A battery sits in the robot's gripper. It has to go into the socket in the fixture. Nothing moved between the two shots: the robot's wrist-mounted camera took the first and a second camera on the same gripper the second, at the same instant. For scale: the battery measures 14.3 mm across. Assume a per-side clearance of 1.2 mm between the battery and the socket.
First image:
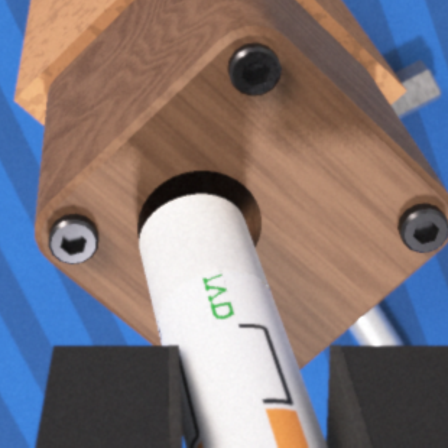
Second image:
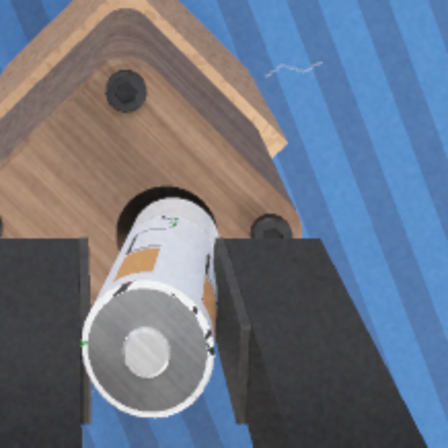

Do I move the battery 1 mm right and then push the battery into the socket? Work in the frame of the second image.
Not yet. That move goes the wrong way. Swing the battery's tail end 5 deg right and 12 deg to the far side, pivoting on its tip. Shift the battery 1 mm left. Then guide it straight in.
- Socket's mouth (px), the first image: (199, 226)
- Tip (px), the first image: (192, 235)
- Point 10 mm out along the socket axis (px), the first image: (207, 267)
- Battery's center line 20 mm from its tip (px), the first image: (226, 350)
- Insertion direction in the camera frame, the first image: [-0.06, -0.32, 0.95]
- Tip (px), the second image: (174, 242)
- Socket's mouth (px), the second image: (166, 235)
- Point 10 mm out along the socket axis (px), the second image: (169, 262)
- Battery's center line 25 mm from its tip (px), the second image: (163, 285)
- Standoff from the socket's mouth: 2 mm
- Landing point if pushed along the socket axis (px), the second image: (174, 236)
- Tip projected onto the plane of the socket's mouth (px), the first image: (190, 225)
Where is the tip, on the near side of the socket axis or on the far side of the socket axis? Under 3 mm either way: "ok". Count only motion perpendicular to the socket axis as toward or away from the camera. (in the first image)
ok
